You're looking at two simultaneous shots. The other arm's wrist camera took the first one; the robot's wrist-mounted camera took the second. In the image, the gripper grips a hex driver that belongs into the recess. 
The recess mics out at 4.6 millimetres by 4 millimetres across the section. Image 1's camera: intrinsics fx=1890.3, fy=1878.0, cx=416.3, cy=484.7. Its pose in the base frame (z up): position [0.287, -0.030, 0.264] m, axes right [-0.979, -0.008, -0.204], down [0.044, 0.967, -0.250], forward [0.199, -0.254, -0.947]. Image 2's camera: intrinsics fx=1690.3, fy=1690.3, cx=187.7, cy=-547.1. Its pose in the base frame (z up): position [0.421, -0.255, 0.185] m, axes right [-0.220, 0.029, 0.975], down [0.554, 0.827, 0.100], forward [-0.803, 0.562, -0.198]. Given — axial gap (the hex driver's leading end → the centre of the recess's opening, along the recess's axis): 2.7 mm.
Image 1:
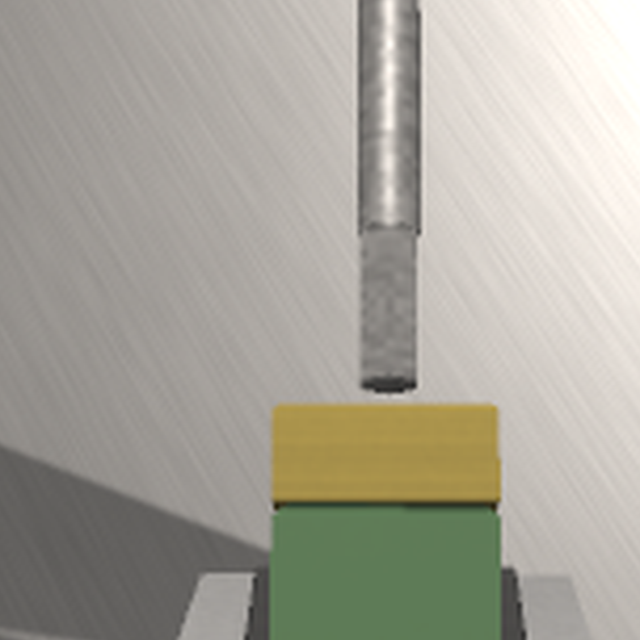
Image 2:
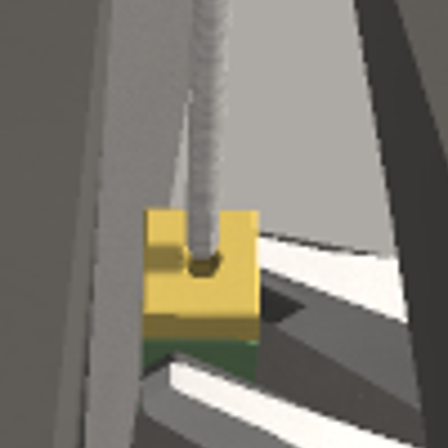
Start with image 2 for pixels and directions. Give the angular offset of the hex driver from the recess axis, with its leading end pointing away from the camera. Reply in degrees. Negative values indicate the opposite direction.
0

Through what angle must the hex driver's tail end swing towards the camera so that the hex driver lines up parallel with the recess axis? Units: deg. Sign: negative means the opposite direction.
0

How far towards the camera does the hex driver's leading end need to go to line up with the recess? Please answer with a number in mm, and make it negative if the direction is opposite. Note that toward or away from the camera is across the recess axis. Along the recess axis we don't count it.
0

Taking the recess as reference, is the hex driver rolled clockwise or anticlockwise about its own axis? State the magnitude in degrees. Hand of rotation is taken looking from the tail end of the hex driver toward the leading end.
Unclear from this view: probably between 19° clockwise and 13° anticlockwise. A closer look or another angle would help.
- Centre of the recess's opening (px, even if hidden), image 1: (386, 430)
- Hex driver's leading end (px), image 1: (388, 387)
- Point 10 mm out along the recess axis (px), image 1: (386, 275)
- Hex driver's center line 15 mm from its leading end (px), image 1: (388, 158)
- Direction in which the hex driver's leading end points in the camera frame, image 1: [0.00, 0.98, -0.21]
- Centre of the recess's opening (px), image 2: (200, 259)
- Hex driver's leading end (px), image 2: (201, 245)
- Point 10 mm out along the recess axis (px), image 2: (202, 211)
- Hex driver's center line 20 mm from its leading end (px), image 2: (205, 146)
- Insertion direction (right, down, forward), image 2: [-0.02, 0.82, 0.57]
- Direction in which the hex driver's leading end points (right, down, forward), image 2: [-0.02, 0.82, 0.57]
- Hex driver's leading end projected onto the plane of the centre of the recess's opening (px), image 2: (201, 257)
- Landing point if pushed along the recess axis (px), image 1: (388, 429)

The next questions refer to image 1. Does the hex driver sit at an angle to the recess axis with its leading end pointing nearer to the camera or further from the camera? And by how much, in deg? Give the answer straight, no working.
0°

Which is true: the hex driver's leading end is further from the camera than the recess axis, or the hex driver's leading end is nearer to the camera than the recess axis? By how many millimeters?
0 mm
